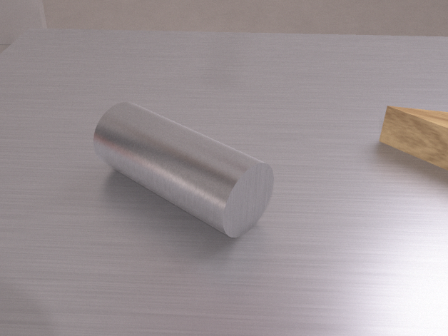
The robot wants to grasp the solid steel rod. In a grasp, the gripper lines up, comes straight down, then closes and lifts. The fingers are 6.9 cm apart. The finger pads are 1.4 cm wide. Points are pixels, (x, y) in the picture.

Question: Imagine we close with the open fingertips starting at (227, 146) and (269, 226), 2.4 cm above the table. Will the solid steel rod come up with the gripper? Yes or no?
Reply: No
